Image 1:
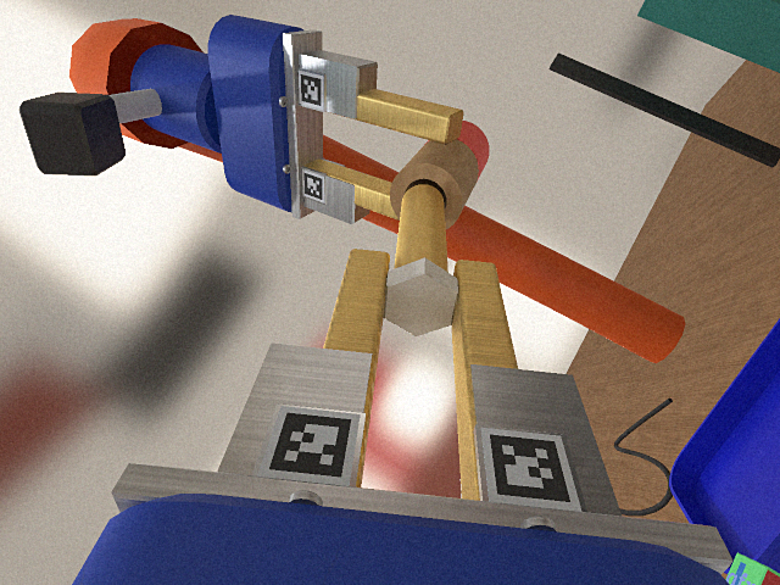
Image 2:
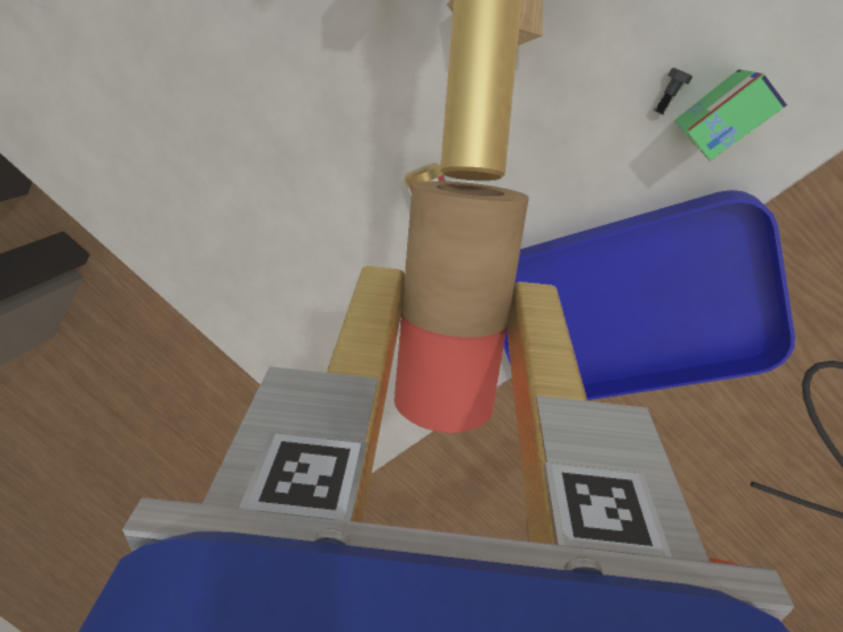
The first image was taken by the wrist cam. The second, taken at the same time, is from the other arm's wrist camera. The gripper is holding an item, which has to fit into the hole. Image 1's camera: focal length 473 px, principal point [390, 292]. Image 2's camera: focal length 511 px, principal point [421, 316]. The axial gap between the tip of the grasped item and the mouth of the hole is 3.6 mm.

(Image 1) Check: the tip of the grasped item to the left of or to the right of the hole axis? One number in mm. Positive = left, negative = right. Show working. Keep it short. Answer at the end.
Tip at [422, 203], hole at [425, 200]
Gap along the axis ≈ 3.6 mm
Pushed straight in, it lands at [425, 200]
Its miss has a component of 0.0 px left
Scale that way ≈ 2.41 px/mm
Offset = 0.0 / 2.41 = 0.0 mm
Final answer: 0.0
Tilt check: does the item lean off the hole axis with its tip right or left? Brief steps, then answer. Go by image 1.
Tip at [422, 203]
50 mm back along its center line: [420, 269]
If it were straight, that would be at [379, 265]
The difference has a component of 40.4 px right
At about 3.07 px/mm, that's 40.4 / 3.07 = 13.2 mm
Its rear end leans asin(13.2 / 50) = 15° that way, so its tip points left
Final answer: Left
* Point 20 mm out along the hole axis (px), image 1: [410, 220]
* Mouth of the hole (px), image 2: [470, 190]
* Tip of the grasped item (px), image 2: [472, 176]
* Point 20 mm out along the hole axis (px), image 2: [480, 107]
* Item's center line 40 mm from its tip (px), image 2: [486, 12]
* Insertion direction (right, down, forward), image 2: [-0.09, 0.92, 0.37]
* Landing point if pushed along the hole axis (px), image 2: [470, 190]
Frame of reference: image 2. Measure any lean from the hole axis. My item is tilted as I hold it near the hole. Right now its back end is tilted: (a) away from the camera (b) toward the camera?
a
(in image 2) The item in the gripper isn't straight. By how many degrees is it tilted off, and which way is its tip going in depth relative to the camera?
15°, tip toward the camera
